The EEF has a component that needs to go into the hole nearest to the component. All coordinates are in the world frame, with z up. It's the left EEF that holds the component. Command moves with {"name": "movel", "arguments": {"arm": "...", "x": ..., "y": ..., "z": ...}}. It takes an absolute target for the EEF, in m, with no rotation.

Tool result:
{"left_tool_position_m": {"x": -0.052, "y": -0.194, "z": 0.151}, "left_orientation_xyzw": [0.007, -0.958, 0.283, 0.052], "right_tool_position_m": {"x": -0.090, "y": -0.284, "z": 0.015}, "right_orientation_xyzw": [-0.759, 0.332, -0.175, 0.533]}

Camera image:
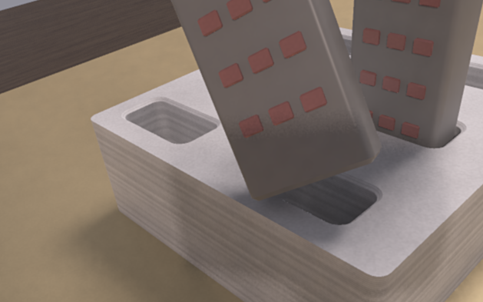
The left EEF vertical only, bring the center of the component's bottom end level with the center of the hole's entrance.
{"name": "movel", "arguments": {"arm": "left", "x": -0.052, "y": -0.194, "z": 0.143}}
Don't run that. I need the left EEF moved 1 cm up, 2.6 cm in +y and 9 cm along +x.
{"name": "movel", "arguments": {"arm": "left", "x": 0.038, "y": -0.168, "z": 0.161}}
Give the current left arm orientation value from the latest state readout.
[0.007, -0.958, 0.283, 0.052]
